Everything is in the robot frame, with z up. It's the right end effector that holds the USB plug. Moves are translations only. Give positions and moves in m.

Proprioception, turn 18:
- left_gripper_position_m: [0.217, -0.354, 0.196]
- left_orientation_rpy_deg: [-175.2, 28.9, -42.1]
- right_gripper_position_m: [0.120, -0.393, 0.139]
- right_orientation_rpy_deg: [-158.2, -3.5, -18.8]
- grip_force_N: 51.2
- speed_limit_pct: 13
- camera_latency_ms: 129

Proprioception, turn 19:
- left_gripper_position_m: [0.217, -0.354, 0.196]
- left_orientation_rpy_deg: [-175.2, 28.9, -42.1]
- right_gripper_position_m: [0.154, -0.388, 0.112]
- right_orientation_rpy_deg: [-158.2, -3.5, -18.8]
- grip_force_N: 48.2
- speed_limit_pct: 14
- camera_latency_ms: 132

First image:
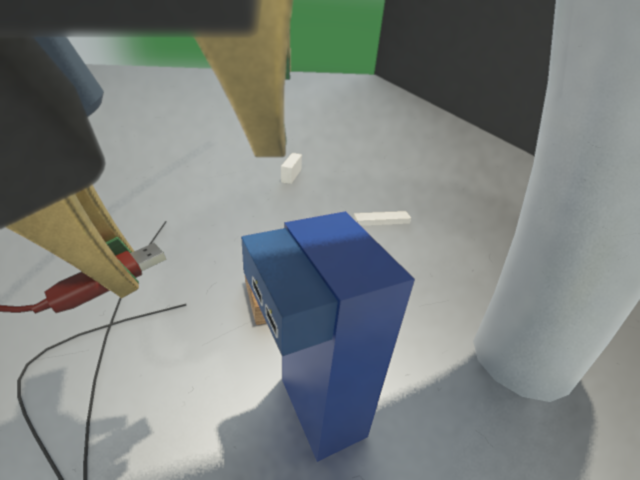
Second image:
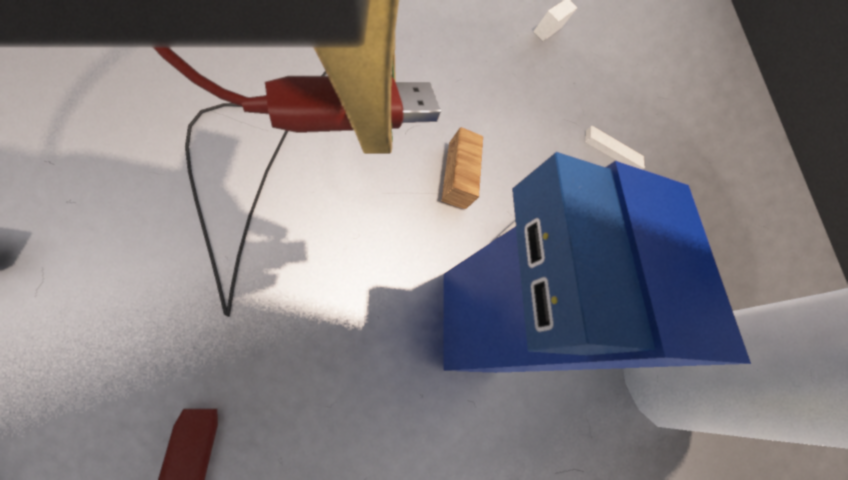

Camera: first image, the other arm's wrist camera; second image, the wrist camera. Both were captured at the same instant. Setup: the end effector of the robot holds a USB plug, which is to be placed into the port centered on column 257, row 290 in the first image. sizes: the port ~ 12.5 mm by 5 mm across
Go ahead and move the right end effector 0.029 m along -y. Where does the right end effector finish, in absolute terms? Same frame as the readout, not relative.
[0.154, -0.417, 0.112]
